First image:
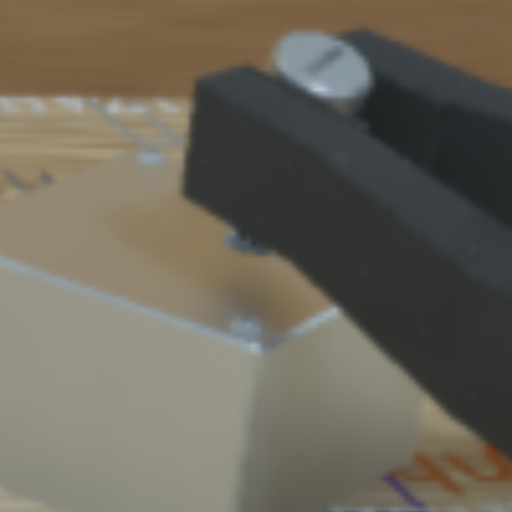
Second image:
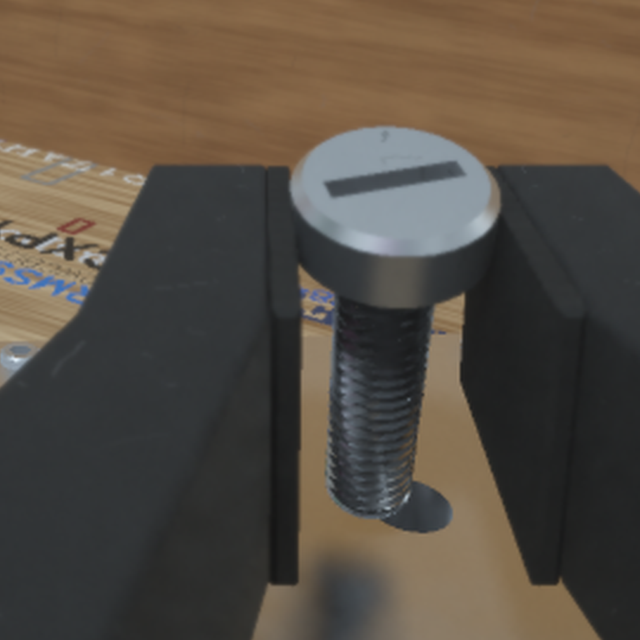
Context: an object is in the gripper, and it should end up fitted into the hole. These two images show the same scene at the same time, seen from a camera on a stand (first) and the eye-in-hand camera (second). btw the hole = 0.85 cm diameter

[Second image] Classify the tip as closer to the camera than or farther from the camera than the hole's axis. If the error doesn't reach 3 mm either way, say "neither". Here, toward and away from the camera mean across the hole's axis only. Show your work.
The second image: tip at (367,483), hole at (408,504)
The first image: tip at (252,231), hole at (250,245)
Let g be the gap along the axis, d the offset away from the second image's camera, and s the offset to the right in the second image
s ≈ -4.0 mm
In the second image it looks 0.9 mm out along the axis: 0.84 g + 0.54 d + 0.01 s = 0.9
In the first image it looks 0.0 mm across the axis (right is positive): -0.61 d + 0.79 s = 0.0
Solving: g = 4.4 mm, d = -5.2 mm
Answer: closer
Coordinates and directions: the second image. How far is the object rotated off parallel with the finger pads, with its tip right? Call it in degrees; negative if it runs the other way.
0
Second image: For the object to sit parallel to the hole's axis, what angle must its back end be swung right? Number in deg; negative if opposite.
2
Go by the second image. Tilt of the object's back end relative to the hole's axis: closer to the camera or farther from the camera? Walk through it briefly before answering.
If it were straight, the object would be seen about 58° from end-on
It's seen about 38° from end-on
Its back end leans 58 - 38 = 20° closer to the camera, so its tip points farther from the camera
Answer: closer
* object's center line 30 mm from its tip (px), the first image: (315,82)
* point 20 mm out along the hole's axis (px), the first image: (270,124)
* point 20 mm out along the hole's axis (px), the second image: (442,311)
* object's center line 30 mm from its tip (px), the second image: (391,224)
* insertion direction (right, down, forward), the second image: [-0.12, 0.97, 0.22]
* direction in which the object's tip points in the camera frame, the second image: [0.00, 0.84, 0.54]
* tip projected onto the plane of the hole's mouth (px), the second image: (360,526)
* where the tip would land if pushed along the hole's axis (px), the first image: (248,258)
